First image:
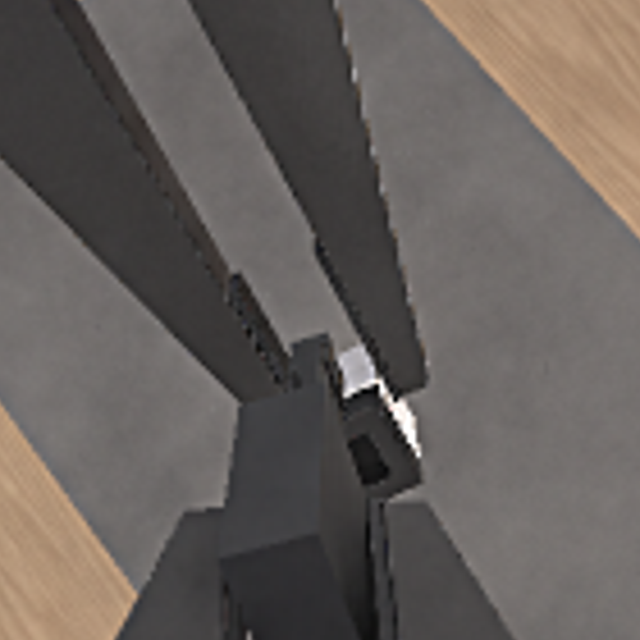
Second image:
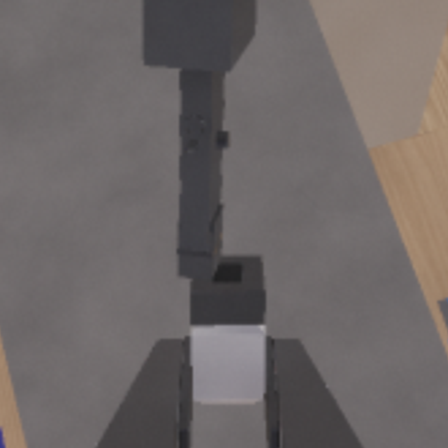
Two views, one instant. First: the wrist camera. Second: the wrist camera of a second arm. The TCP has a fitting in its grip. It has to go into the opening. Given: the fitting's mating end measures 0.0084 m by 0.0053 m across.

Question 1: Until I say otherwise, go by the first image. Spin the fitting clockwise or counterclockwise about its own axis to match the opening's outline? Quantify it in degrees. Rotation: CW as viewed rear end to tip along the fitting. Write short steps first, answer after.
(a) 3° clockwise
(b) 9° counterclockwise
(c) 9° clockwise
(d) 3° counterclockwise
Across its tip, its midline runs from (302, 366) to (336, 357)
Matched to the opening, that would run from (303, 369) to (335, 354)
So it's rolled about 9° clockwise
So: b
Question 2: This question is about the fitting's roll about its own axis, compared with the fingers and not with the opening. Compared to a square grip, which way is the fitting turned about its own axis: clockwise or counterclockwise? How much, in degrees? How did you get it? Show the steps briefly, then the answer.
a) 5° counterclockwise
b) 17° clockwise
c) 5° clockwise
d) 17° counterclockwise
Across its tip, its midline runs from (302, 366) to (336, 357)
Square in the fingers, that would run from (301, 362) to (337, 361)
So it's rolled about 17° counterclockwise
So: d
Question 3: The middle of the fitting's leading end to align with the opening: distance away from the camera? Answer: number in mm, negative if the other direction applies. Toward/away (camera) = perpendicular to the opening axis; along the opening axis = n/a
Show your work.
The first image: tip at (319, 361), opening at (363, 462)
The second image: tip at (199, 267), opening at (227, 272)
Let g be the gap along the axis, d the offset away from the first image's camera, and s the offset to the right in the first image
s ≈ -5.2 mm
In the first image it looks -14.7 mm out along the axis: 0.51 g + 0.86 d + 0.02 s = -14.7
In the second image it looks 0.7 mm out along the axis: 0.91 g + 0.37 d + 0.15 s = 0.7
Solving: g = 11.2 mm, d = -23.6 mm
So: +23.6
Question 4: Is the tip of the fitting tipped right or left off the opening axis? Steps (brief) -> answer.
Tip at (319, 361)
50 mm back along its center line: (308, 559)
If it were straight, that would be at (332, 563)
The difference has a component of 23.1 px left
At about 8.98 px/mm, that's 23.1 / 8.98 = 2.6 mm
Its rear end leans asin(2.6 / 50) = 3° that way, so its tip points right
So: Right
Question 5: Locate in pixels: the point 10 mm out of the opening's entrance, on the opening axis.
(367, 495)
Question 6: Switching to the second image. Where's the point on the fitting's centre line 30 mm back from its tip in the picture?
(203, 60)
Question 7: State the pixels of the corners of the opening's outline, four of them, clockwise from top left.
(212, 262), (242, 262), (243, 281), (212, 282)
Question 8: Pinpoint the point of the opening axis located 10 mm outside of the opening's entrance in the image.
(227, 219)
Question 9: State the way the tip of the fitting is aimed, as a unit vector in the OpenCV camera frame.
[-0.04, 0.85, 0.53]
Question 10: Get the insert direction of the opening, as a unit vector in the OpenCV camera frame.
[0.00, 0.86, 0.50]
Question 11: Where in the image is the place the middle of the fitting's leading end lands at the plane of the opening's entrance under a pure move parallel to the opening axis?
(201, 334)
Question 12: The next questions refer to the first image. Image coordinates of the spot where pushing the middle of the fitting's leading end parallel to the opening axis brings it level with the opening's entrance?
(316, 327)
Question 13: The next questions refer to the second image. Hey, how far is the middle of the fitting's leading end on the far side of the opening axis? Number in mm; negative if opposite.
-23.9
